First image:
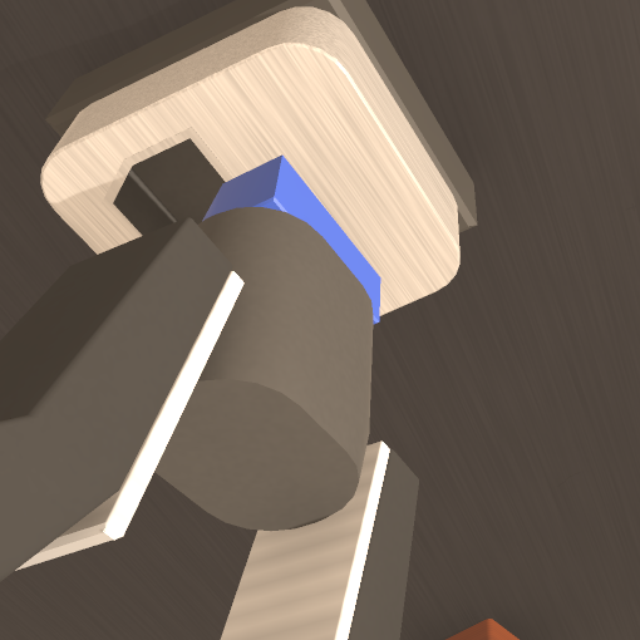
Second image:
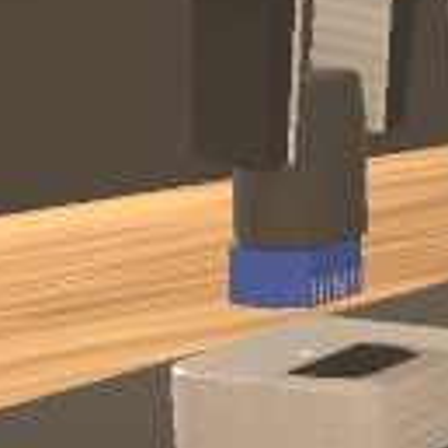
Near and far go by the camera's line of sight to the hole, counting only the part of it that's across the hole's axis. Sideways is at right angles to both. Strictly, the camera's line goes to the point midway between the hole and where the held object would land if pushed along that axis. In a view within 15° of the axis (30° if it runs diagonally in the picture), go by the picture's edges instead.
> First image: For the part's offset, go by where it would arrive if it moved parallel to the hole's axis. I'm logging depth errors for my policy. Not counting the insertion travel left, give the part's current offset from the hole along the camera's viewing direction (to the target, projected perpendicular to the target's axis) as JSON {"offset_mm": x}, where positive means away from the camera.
{"offset_mm": -6.7}

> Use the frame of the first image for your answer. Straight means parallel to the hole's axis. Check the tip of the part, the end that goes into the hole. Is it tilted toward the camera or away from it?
Toward the camera

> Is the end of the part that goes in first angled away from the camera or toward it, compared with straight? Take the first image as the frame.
toward

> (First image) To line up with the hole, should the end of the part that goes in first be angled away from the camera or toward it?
away

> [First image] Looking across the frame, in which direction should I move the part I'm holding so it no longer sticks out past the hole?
To the left.

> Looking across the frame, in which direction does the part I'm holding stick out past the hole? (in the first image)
To the right.

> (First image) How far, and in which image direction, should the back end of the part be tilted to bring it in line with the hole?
1.9° to the left

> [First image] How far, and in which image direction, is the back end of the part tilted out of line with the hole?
1.9° to the right
